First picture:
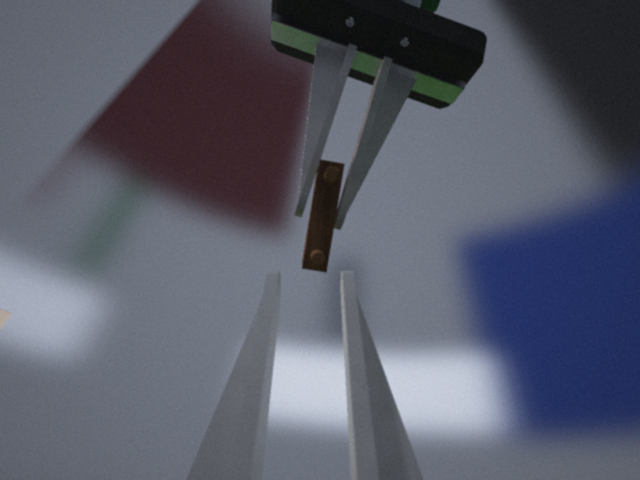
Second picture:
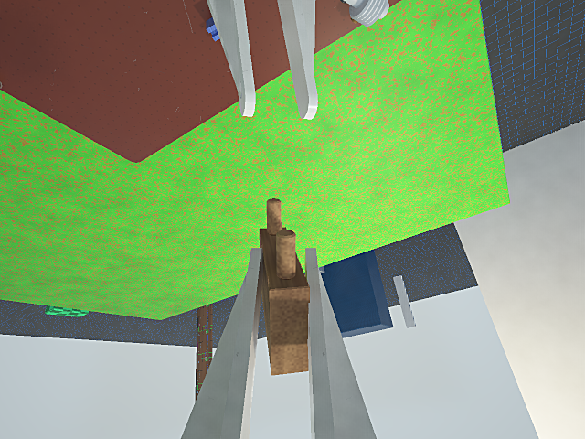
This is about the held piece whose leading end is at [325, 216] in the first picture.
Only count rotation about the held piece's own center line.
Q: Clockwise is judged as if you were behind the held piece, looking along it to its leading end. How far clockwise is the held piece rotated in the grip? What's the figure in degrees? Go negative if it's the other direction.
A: 9
